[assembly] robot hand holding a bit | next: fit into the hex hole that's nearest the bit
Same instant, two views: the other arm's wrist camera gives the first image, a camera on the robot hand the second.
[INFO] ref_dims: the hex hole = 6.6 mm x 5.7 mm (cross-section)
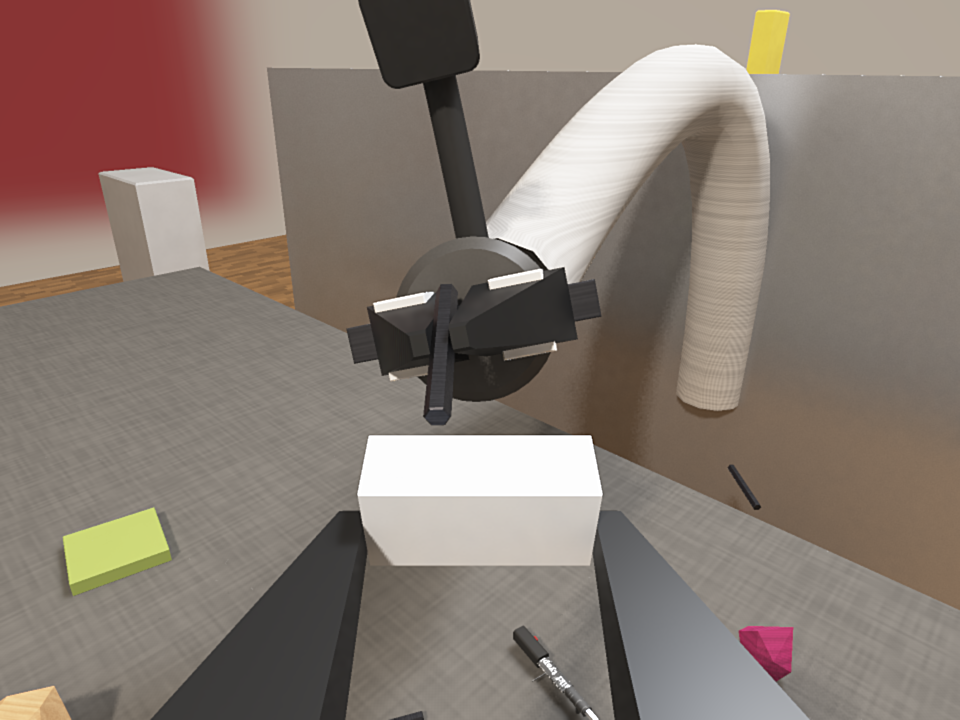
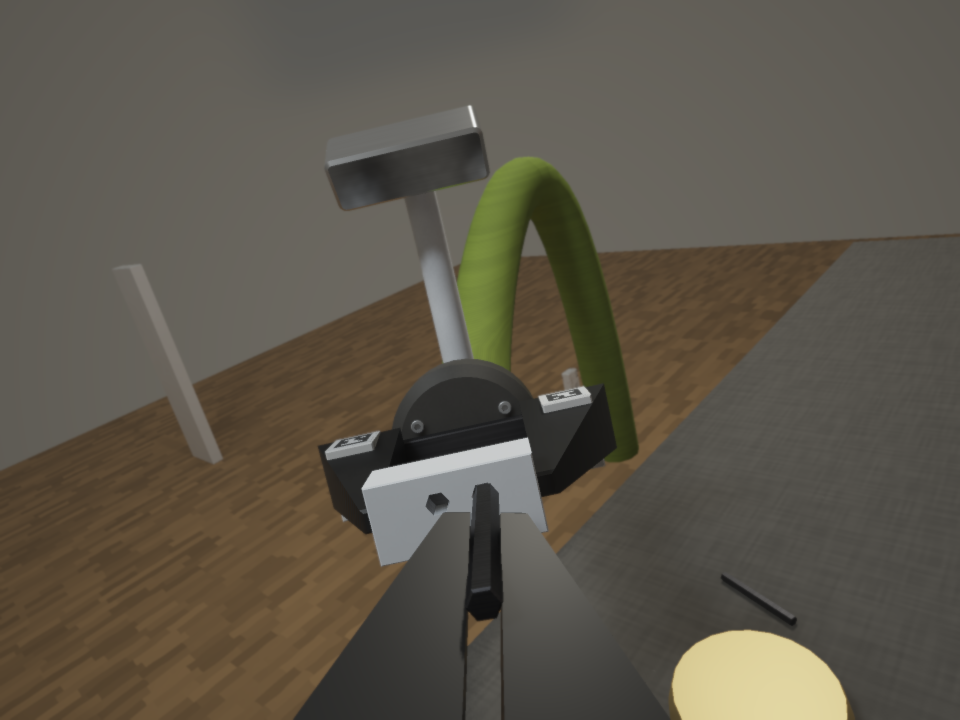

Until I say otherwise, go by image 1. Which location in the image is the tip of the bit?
(437, 417)
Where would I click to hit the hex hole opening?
(441, 462)
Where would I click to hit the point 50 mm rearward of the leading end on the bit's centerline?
(446, 297)
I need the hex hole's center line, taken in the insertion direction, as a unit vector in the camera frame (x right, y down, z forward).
[0.00, 0.61, -0.79]
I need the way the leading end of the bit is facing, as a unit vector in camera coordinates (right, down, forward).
[0.00, 0.61, -0.79]
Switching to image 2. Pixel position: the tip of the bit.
(485, 494)
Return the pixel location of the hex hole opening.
(483, 494)
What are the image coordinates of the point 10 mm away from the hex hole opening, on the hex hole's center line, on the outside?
(483, 507)
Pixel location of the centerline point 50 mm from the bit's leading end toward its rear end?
(484, 595)
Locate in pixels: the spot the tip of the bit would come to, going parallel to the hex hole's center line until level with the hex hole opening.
(486, 481)
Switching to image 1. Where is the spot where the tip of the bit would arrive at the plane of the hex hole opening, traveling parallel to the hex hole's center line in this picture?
(434, 451)
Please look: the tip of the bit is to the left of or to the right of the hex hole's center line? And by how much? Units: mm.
left, 1.6 mm
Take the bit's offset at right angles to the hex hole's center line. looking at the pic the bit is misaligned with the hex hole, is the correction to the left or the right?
to the right
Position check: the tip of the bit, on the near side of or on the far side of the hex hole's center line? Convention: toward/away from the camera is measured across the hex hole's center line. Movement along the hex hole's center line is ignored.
near side
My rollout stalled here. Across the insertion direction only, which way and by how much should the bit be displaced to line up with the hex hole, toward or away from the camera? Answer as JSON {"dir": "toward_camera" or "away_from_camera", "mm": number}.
{"dir": "away_from_camera", "mm": 3.1}
